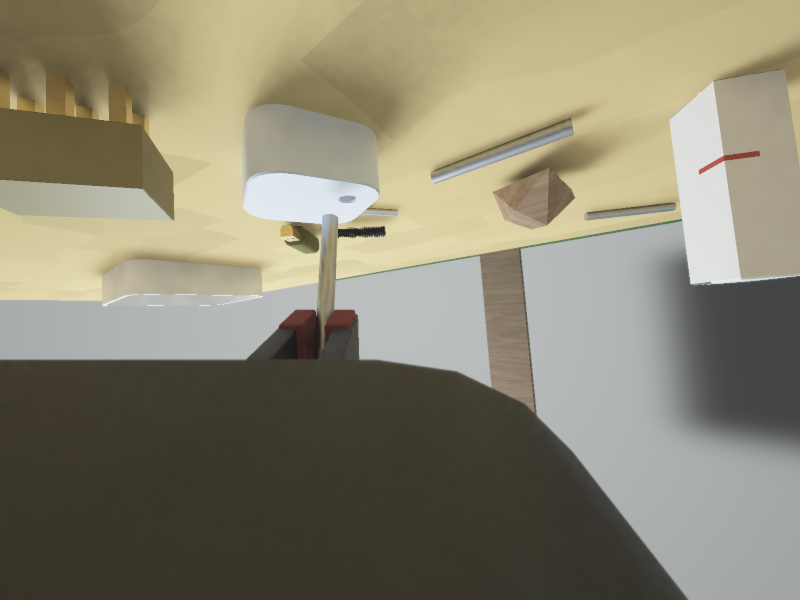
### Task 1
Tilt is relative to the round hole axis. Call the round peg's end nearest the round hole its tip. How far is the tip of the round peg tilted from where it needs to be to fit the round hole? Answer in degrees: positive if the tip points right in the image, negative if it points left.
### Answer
+5.4°
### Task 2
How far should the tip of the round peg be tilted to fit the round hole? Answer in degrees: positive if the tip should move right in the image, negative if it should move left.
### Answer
-5.4°
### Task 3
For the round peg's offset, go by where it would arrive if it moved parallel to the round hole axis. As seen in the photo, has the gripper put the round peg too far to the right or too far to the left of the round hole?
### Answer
It has put it too far to the left.
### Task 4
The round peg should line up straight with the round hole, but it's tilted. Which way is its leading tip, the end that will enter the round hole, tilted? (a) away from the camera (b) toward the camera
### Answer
a
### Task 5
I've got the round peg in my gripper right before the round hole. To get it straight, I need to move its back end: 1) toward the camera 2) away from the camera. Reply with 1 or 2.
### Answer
2
